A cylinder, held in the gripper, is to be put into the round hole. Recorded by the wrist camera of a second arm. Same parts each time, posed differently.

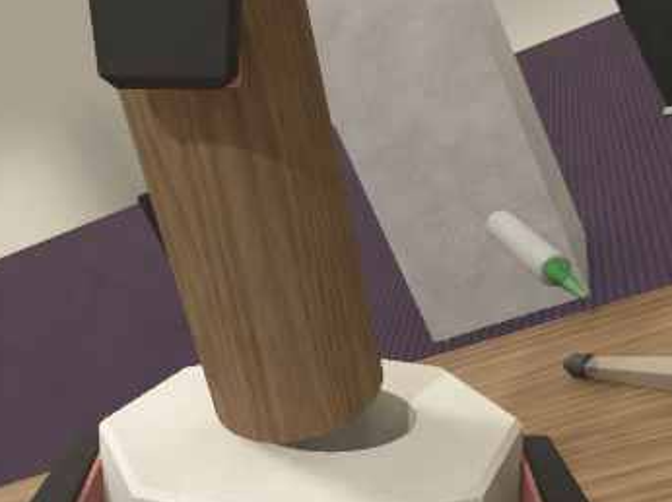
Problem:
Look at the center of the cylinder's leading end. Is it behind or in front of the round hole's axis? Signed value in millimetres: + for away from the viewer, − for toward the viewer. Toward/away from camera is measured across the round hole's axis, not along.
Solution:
1.1
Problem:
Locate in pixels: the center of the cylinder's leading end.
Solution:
[298, 387]
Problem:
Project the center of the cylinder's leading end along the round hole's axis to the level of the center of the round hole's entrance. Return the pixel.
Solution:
[299, 412]
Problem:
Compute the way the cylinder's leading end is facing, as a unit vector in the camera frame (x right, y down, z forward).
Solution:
[0.19, 0.87, 0.45]
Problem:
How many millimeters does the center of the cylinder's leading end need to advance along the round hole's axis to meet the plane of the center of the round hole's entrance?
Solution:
4.3 mm

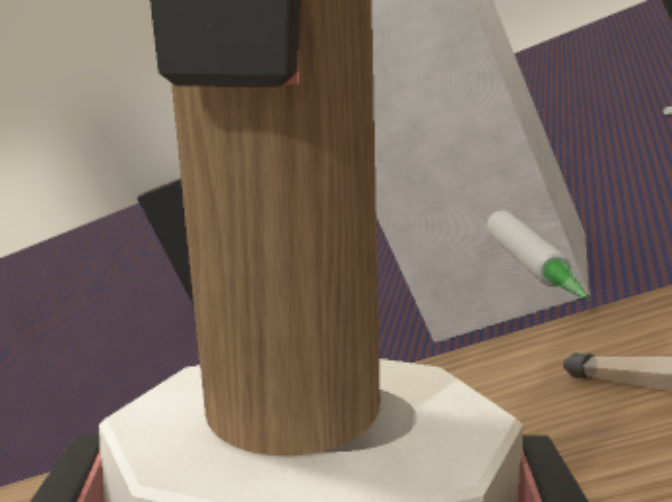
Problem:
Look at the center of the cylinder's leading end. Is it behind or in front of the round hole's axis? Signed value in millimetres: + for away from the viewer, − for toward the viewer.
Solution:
-2.4
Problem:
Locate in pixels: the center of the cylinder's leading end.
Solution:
[292, 404]
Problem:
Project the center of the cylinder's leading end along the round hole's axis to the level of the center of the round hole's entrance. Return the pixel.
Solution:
[293, 421]
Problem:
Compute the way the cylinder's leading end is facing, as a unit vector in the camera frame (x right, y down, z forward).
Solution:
[0.04, 0.92, 0.39]
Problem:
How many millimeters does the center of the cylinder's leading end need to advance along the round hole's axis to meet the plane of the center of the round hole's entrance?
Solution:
2.8 mm

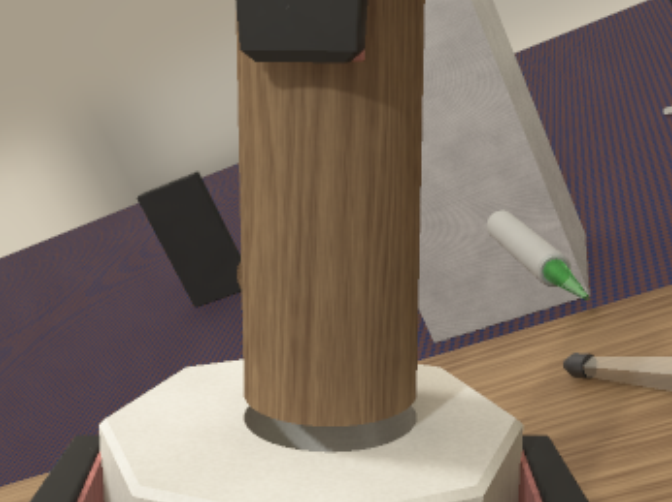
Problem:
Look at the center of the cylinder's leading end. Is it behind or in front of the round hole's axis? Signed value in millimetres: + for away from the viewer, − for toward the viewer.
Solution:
0.0
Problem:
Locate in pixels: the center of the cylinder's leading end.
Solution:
[330, 391]
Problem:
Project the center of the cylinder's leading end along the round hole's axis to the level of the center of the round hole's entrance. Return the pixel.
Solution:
[330, 414]
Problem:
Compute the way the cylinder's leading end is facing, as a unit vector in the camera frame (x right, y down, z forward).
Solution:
[0.00, 0.97, 0.23]
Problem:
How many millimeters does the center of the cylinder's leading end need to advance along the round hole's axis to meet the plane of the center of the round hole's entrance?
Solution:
4.0 mm

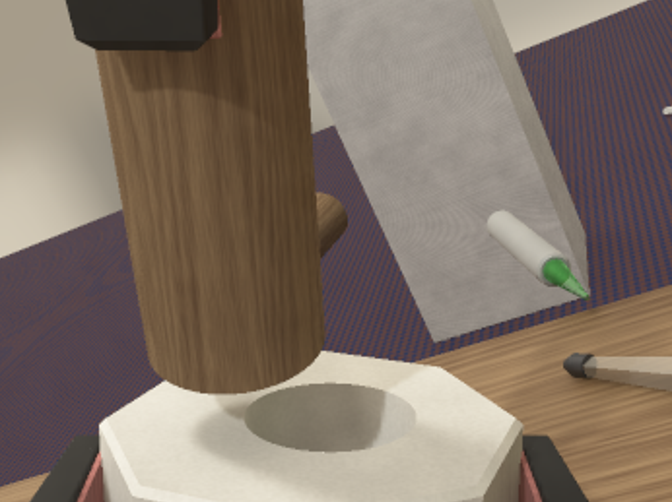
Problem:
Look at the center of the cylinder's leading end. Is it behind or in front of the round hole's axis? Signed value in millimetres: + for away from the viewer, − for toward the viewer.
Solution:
-1.8
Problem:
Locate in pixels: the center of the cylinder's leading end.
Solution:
[236, 339]
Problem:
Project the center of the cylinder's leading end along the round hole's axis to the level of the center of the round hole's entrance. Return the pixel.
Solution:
[238, 421]
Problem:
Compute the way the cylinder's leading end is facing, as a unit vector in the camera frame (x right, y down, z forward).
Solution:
[0.05, 0.87, 0.49]
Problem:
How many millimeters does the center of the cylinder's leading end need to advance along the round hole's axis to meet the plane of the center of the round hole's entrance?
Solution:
13.4 mm

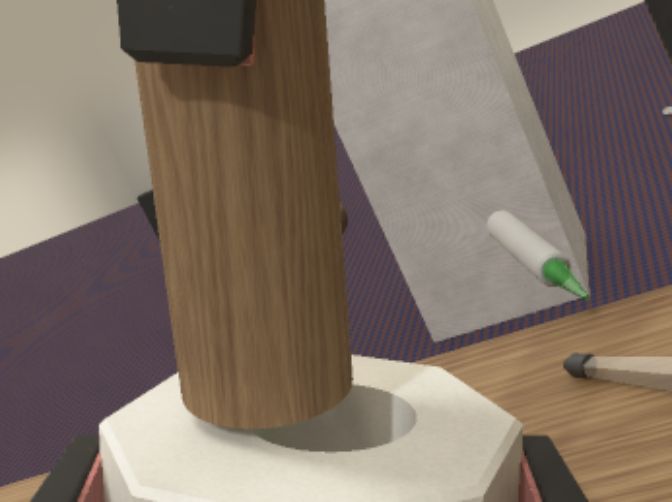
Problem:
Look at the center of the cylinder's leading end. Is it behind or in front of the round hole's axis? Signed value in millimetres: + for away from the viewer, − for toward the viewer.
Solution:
1.6
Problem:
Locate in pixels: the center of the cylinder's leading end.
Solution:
[267, 385]
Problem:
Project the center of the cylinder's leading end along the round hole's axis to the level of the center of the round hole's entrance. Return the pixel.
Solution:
[268, 411]
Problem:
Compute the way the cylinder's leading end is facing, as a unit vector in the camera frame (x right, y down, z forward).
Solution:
[0.07, 0.94, 0.33]
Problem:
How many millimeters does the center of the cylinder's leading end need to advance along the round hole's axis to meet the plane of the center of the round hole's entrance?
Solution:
4.5 mm

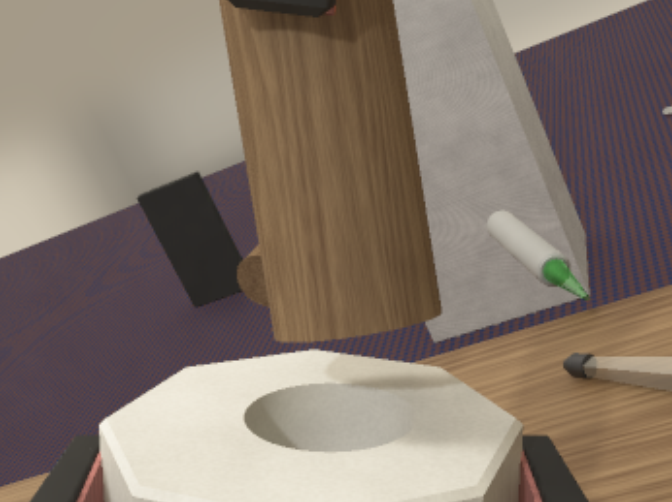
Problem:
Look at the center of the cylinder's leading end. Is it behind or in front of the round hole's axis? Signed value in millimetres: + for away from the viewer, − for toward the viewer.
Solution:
4.9
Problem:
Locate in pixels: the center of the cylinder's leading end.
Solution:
[358, 324]
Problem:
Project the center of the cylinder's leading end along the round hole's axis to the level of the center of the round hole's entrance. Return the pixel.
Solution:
[357, 403]
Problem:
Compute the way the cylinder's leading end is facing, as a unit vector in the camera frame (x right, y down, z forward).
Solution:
[0.16, 0.99, 0.04]
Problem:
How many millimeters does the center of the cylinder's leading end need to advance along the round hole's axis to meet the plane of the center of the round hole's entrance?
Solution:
13.4 mm

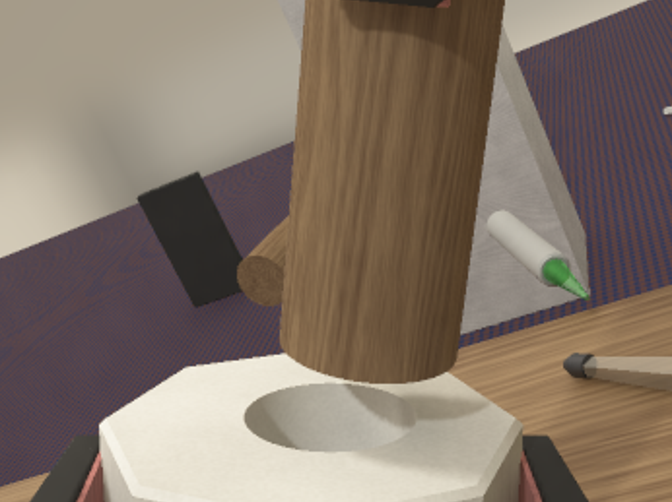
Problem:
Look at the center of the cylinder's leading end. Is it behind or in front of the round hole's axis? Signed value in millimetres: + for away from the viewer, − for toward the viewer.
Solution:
-2.7
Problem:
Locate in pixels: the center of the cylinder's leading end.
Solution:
[368, 345]
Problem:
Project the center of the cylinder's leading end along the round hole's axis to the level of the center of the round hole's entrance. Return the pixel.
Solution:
[367, 422]
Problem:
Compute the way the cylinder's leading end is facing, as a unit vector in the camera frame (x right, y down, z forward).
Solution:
[-0.09, 0.95, 0.30]
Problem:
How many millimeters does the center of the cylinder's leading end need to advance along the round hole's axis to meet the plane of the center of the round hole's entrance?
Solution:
12.7 mm

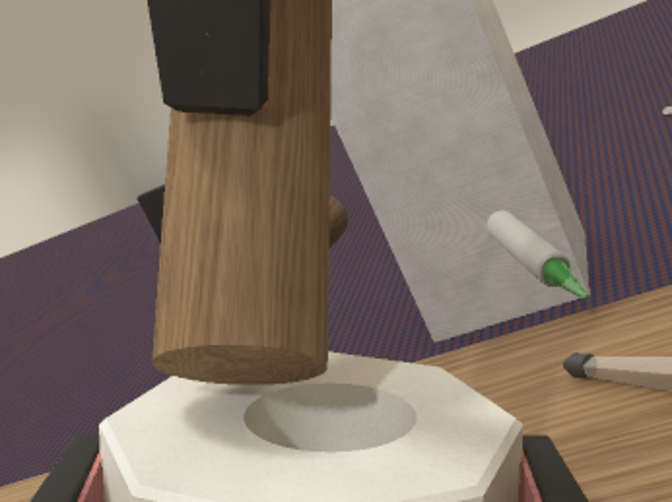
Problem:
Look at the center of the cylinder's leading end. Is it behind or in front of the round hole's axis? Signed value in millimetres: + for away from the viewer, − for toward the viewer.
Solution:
-0.1
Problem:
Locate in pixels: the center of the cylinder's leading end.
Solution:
[240, 366]
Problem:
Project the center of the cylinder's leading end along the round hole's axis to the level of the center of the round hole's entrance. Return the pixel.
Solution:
[241, 416]
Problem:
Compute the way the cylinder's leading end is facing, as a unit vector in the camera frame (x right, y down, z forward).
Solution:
[-0.01, 0.94, -0.35]
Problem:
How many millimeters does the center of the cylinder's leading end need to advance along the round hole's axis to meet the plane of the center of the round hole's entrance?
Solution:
8.4 mm
